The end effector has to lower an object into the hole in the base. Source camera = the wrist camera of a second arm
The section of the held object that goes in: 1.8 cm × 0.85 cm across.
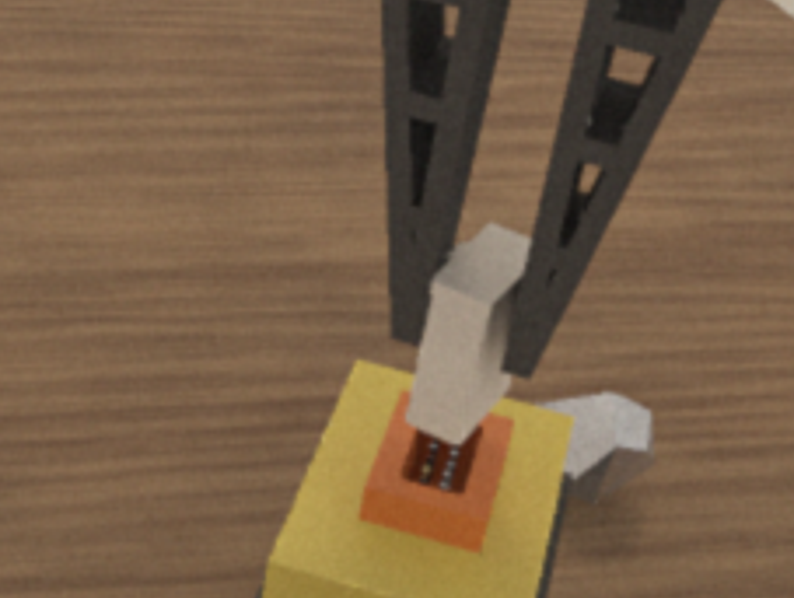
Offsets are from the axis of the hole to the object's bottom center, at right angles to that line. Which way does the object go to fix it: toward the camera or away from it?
Toward the camera, 1.8 mm.
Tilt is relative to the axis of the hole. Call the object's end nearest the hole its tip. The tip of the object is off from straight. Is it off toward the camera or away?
away
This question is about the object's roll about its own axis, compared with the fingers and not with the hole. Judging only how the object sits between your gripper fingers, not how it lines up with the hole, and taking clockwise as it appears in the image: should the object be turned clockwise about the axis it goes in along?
No
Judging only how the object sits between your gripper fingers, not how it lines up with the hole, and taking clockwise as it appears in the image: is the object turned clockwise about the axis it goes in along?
Yes
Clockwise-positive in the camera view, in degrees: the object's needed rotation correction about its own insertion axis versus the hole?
-14.9°
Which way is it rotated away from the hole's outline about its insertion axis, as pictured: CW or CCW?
CW
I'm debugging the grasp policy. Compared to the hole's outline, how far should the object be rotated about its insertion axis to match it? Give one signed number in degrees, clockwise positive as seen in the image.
-14.9°
